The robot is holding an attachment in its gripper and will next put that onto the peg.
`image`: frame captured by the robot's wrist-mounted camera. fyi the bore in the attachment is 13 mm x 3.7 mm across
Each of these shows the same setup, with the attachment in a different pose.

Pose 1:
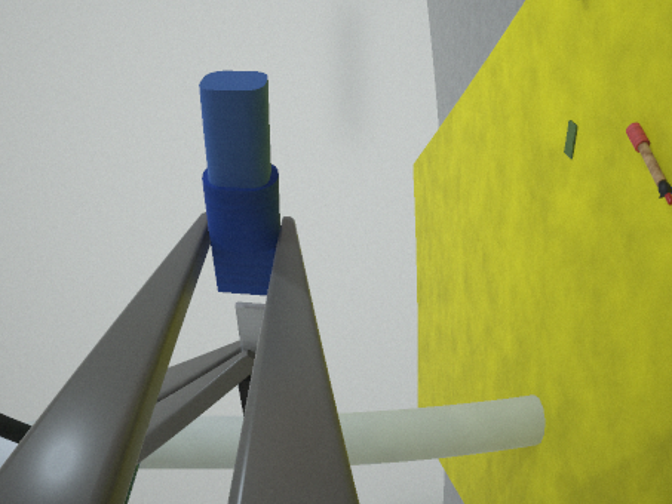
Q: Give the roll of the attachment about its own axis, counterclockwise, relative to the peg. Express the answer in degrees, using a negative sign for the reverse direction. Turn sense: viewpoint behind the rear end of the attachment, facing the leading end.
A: 0
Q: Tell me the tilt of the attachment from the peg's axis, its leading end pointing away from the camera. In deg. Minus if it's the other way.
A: 0
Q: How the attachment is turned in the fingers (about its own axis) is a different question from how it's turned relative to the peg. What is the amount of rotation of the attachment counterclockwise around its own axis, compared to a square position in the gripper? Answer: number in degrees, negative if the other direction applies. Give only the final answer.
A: 0
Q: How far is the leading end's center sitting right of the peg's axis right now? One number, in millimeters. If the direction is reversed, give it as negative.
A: 0.0
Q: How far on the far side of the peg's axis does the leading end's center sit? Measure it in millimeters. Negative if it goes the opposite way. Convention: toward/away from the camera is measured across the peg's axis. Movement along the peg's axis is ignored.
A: 0.0
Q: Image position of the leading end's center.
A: [249, 283]
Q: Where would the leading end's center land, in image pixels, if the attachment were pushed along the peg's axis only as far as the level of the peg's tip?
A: [252, 305]
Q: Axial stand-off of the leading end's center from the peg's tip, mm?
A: 10.6 mm

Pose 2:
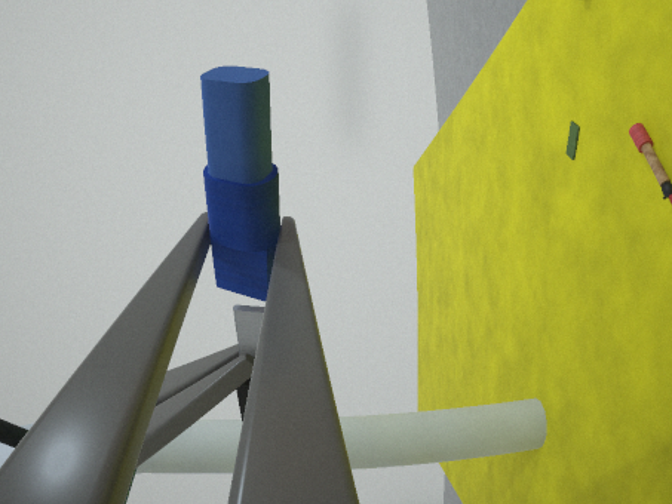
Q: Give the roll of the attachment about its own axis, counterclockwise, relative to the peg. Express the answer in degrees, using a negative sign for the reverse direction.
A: -18
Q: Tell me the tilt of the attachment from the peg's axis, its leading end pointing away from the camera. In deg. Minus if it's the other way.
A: -4
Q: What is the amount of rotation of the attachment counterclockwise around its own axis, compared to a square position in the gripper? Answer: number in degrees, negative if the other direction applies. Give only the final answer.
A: -18
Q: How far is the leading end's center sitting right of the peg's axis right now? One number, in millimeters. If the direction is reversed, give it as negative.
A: +0.5
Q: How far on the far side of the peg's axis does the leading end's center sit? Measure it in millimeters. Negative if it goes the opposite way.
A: +2.1
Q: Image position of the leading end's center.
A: [249, 286]
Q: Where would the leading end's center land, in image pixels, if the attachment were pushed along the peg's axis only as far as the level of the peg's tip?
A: [251, 304]
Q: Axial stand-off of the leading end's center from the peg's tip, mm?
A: 8.6 mm
